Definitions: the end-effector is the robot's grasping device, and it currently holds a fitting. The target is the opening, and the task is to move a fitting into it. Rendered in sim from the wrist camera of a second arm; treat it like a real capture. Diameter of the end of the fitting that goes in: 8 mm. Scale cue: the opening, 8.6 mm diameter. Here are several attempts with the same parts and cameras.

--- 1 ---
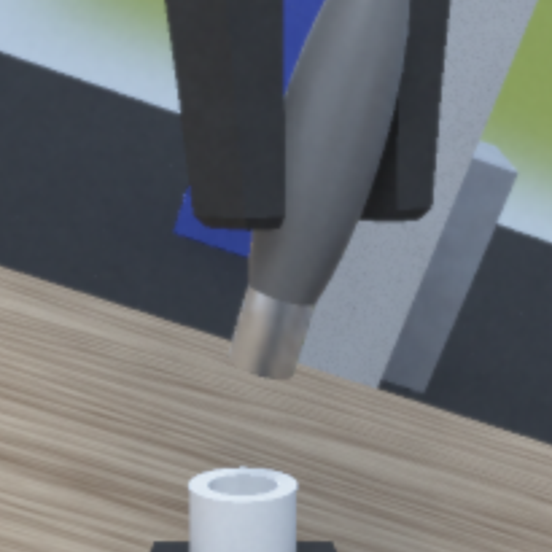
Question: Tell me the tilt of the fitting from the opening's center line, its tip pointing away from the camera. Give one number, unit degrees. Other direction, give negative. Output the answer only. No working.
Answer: 4

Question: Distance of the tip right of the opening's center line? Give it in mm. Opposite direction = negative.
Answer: 2.1

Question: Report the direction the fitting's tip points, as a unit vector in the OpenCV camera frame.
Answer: [-0.28, 0.91, 0.30]

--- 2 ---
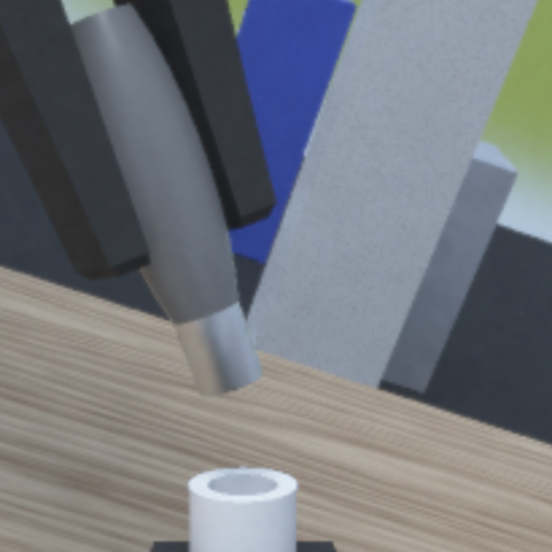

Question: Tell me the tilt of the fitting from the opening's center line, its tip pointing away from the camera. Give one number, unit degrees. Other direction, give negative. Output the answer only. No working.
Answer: -2

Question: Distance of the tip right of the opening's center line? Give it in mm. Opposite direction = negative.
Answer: -1.3

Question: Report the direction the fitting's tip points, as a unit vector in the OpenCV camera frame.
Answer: [0.33, 0.92, 0.21]

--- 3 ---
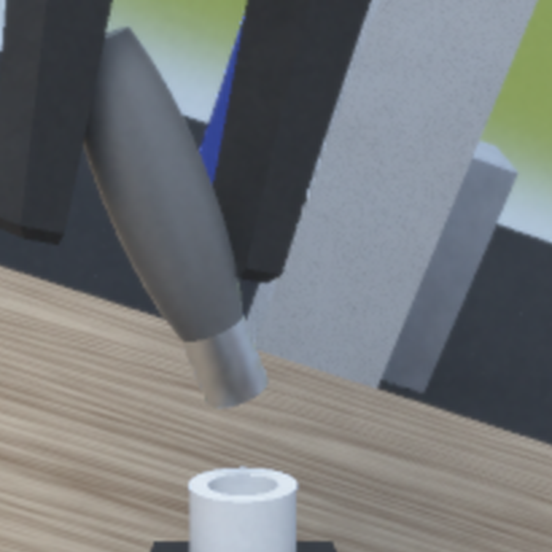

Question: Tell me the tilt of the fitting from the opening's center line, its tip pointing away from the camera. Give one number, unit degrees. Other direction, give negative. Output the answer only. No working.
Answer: 9

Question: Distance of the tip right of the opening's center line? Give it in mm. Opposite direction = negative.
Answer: -0.6

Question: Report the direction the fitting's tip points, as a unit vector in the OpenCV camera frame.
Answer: [0.34, 0.86, 0.38]

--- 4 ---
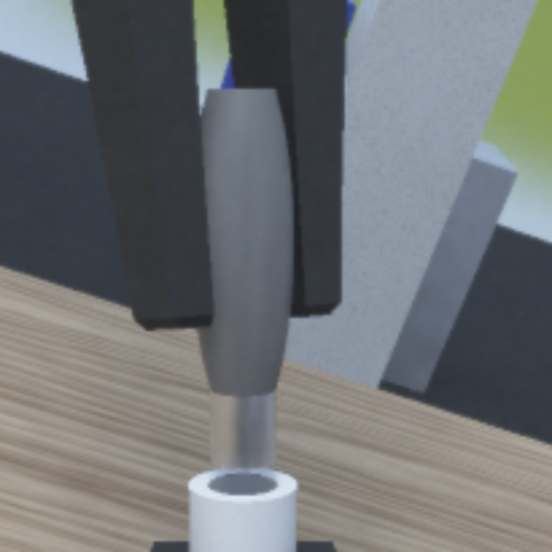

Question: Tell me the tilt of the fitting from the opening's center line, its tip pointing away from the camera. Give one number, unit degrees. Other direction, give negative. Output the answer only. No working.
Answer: 0

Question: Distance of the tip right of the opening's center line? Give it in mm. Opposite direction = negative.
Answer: 0.1

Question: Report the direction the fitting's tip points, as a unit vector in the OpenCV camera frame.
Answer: [0.00, 0.97, 0.25]

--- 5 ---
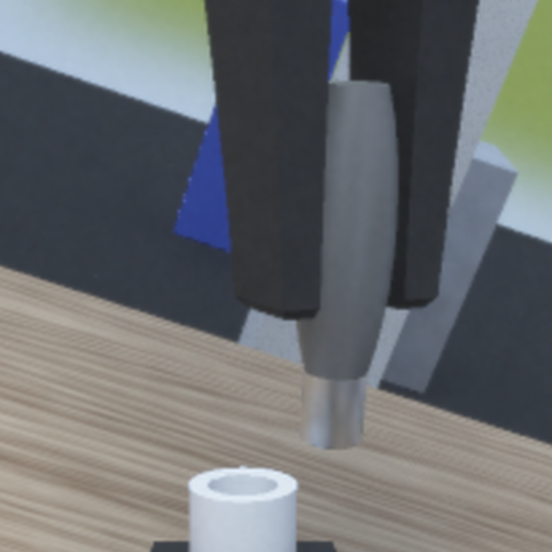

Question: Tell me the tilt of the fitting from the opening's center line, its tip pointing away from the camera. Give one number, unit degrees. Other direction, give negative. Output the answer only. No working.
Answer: 4

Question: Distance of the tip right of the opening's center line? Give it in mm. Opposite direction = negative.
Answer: 10.8

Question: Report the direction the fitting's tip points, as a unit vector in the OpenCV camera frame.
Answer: [-0.05, 0.94, 0.33]

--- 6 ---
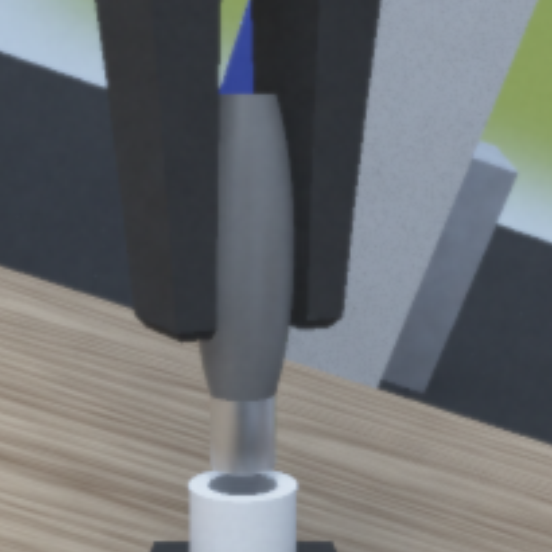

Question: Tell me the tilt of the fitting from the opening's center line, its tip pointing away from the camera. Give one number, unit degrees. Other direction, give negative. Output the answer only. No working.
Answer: 0

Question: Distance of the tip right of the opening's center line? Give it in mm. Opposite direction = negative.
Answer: 0.0

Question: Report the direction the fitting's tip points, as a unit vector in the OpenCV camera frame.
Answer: [0.00, 0.97, 0.25]

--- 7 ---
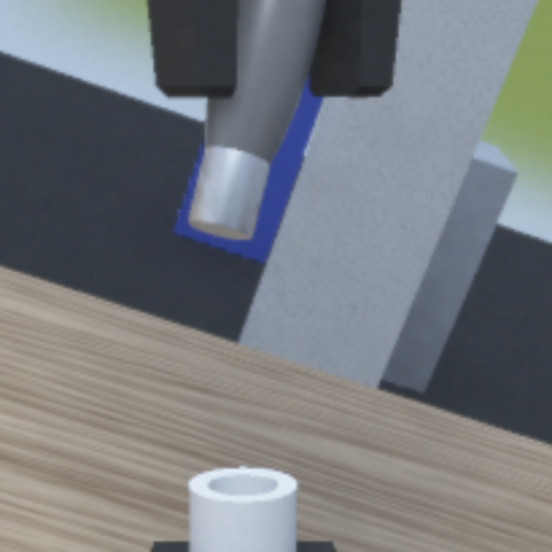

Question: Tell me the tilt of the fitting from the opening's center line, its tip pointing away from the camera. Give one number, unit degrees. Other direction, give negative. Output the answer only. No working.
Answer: -17

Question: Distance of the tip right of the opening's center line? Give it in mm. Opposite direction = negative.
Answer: -2.7

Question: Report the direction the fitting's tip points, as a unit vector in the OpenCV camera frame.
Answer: [-0.24, 0.97, -0.04]

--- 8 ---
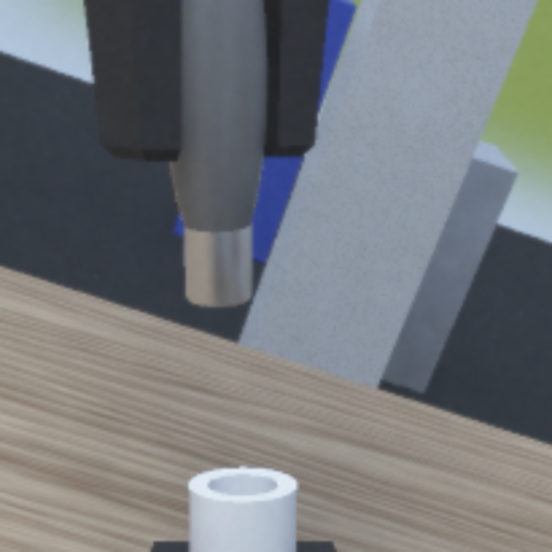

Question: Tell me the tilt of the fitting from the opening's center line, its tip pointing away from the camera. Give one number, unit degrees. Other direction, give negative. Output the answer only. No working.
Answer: 7

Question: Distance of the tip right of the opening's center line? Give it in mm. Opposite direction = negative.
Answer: -2.8

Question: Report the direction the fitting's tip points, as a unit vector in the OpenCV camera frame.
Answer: [0.01, 0.93, 0.38]
